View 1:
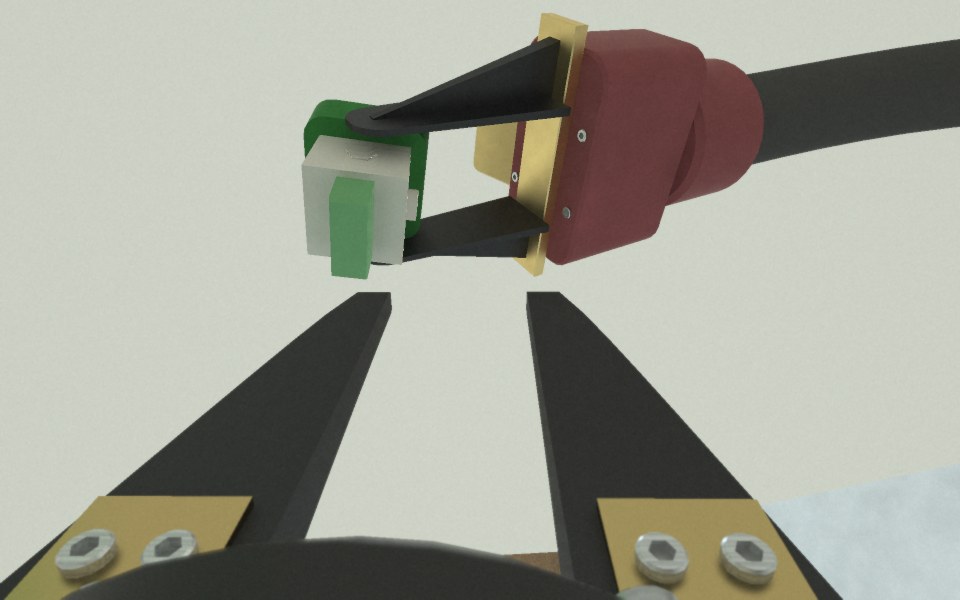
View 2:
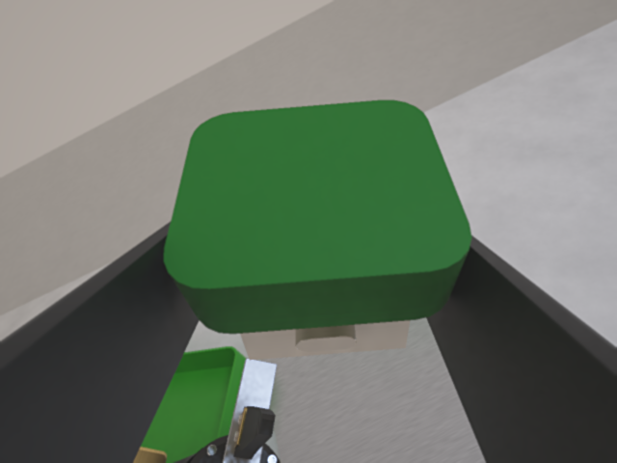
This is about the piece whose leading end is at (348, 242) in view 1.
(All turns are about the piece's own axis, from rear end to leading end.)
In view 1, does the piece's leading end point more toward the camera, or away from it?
Toward
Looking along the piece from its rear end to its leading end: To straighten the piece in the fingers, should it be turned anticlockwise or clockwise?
Clockwise
